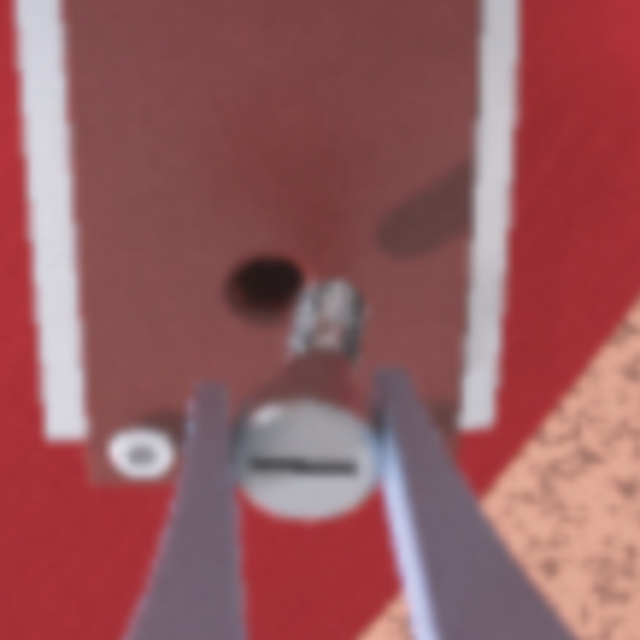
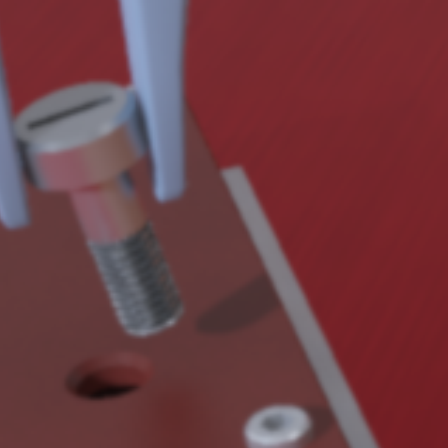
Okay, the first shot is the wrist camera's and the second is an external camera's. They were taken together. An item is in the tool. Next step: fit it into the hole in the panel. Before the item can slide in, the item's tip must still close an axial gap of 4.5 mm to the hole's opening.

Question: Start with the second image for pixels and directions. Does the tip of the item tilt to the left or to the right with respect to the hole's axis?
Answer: right
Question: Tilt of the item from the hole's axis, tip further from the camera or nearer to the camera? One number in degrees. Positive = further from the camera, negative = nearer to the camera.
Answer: 0.6
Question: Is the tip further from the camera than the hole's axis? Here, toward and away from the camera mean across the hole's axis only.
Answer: yes
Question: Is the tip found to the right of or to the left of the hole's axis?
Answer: right
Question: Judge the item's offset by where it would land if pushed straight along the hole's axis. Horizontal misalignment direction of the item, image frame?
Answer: right
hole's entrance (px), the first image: (270, 289)
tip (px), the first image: (332, 307)
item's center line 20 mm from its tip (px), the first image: (307, 448)
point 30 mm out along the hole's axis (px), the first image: (277, 504)
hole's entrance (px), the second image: (109, 375)
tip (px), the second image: (154, 318)
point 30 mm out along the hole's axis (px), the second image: (40, 84)
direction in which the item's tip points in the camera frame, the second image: [0.18, 0.79, 0.58]
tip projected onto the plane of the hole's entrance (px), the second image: (163, 358)
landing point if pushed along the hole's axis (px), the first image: (329, 280)
